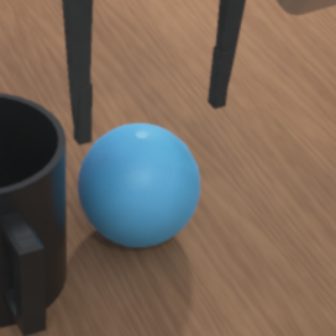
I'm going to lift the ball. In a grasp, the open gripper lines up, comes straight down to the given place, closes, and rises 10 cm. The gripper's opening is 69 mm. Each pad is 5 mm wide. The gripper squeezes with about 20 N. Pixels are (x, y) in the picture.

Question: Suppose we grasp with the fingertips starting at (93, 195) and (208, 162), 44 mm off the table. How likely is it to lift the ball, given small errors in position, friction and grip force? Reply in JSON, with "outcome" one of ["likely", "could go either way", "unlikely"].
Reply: {"outcome": "could go either way"}
